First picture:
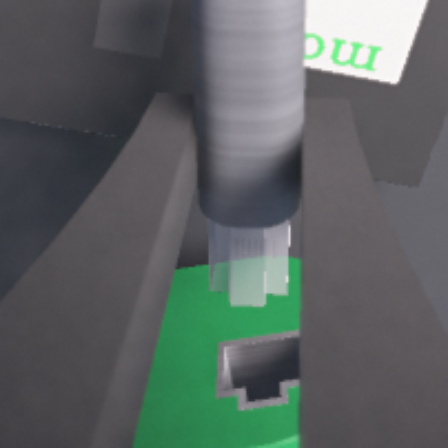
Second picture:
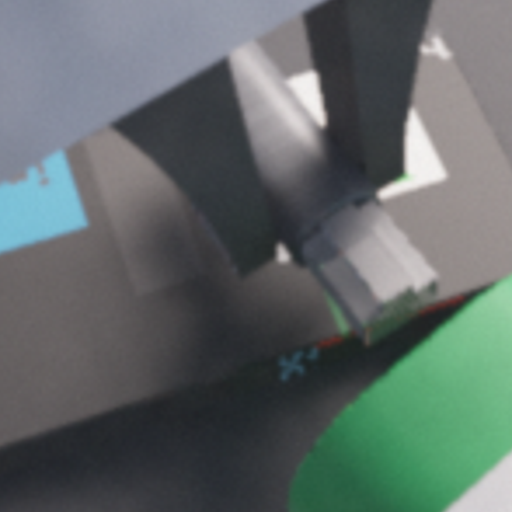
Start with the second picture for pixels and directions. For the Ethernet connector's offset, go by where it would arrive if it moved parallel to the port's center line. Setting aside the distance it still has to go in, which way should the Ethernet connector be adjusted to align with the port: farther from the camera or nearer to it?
Nearer
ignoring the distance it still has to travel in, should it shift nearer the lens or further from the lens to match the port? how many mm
nearer the lens, 5.3 mm
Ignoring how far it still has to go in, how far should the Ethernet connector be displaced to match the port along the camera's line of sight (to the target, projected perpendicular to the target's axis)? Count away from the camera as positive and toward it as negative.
-5.3 mm
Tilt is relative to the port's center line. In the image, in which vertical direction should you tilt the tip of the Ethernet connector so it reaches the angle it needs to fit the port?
Up
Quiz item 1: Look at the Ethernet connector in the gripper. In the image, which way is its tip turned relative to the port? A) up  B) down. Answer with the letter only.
B
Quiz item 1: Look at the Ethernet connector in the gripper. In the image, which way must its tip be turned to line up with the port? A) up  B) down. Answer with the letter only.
A
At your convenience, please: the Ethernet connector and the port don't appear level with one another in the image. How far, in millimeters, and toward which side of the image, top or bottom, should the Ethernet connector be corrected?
Toward the top, 2.2 mm
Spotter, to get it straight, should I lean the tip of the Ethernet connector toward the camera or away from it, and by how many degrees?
Away from the camera, 3.3°
